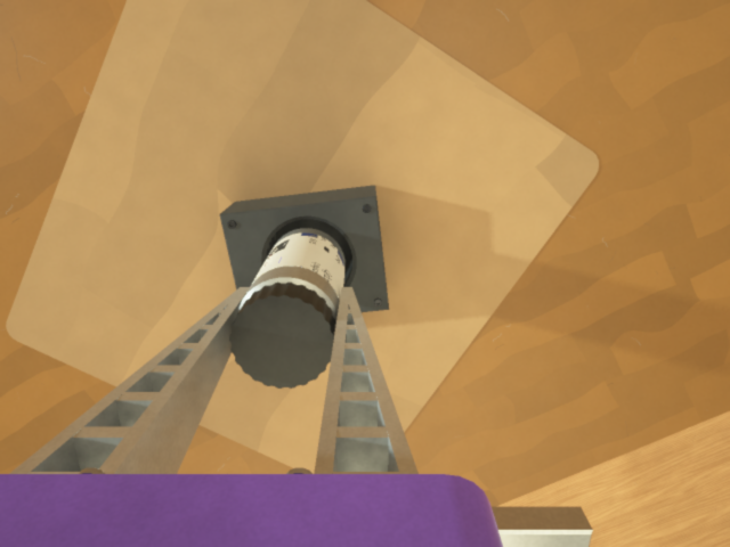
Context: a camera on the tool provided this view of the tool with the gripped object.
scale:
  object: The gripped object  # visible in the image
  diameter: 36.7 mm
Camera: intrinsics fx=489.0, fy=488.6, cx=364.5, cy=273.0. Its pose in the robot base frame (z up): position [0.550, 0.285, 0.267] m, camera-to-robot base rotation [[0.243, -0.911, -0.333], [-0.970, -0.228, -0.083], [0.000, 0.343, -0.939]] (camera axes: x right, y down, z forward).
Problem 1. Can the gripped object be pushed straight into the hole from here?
Yes. It's lined up and straight, so guide it straight in.
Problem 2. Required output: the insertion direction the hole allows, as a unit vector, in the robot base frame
[0.00, 0.00, -1.00]
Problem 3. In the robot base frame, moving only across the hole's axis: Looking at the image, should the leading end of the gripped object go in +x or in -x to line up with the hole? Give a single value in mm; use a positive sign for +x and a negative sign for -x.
-2
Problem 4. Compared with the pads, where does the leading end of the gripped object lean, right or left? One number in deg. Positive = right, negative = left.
0
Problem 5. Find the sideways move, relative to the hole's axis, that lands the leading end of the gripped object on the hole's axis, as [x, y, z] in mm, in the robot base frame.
[-2.2, -0.1, 0.0]
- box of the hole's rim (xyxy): [265, 220, 352, 302]
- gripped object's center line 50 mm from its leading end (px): [295, 303]
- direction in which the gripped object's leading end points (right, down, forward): [-0.01, -0.34, 0.94]
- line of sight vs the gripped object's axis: 20°
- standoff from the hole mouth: 7 mm
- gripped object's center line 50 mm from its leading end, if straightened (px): [294, 303]
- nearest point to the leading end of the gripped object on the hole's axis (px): [307, 267]
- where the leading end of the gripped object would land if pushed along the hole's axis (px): [309, 258]
